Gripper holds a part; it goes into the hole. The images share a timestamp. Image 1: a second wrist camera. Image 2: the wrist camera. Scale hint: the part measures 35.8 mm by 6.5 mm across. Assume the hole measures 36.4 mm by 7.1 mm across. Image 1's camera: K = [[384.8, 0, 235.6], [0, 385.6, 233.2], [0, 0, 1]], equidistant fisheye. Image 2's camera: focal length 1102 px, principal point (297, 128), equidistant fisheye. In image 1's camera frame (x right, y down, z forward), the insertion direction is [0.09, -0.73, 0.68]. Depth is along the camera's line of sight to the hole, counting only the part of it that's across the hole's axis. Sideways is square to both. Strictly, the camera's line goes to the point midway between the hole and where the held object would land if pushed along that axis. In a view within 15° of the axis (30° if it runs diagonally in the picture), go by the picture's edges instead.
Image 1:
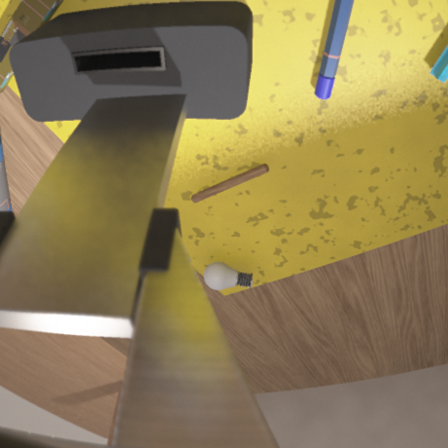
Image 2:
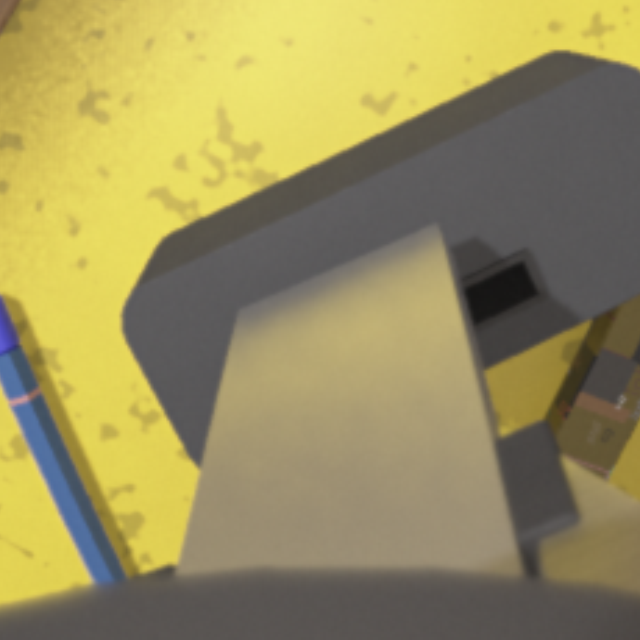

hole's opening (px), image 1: (116, 60)
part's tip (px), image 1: (141, 103)
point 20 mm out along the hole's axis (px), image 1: (97, 82)
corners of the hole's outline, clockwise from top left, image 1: (73, 56), (160, 50), (162, 67), (77, 72)
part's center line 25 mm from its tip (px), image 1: (126, 133)
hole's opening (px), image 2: (436, 322)
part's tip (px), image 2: (345, 283)
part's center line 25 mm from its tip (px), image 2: (345, 347)
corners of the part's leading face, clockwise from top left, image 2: (239, 309), (437, 221), (453, 256), (256, 341)
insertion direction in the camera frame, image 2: [0.00, -0.12, 0.99]
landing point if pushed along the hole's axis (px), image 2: (343, 271)
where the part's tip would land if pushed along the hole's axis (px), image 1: (146, 94)
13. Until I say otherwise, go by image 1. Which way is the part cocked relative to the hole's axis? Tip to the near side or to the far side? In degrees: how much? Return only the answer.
6.6 degrees to the far side
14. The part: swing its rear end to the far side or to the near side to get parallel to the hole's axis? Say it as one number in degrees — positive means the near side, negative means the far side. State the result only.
-6.6
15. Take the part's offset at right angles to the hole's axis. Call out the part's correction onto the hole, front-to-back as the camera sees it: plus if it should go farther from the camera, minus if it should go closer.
-4.5 mm
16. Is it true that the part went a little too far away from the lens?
Yes
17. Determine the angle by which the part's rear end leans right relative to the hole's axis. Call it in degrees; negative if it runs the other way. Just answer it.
0.7
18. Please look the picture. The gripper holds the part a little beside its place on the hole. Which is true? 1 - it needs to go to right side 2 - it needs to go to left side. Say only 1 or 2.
2
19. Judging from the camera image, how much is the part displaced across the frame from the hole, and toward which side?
18.1 mm toward the right
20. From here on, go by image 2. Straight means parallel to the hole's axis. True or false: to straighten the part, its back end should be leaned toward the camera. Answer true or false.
true
